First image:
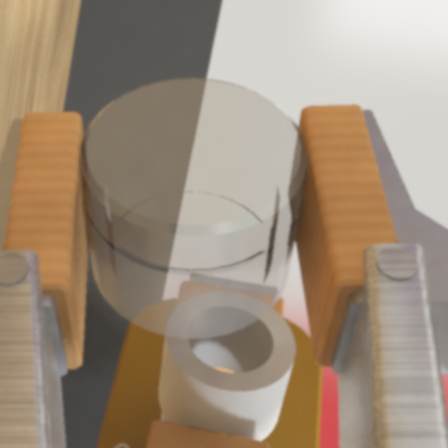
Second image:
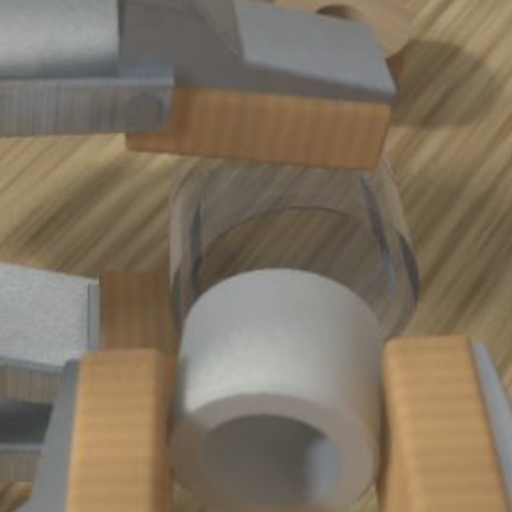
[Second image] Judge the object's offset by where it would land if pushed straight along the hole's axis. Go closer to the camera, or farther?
Farther.
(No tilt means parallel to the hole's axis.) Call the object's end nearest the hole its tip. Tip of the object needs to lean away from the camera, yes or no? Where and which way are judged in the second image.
Yes
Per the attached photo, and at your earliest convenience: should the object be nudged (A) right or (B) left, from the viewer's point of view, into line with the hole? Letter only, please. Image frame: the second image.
A
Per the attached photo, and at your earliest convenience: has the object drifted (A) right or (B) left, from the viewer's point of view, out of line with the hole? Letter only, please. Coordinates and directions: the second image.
B
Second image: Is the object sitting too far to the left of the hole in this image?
Yes
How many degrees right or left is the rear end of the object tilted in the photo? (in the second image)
9° left.
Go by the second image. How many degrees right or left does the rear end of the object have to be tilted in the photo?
9° right.
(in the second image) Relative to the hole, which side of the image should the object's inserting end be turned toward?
Left
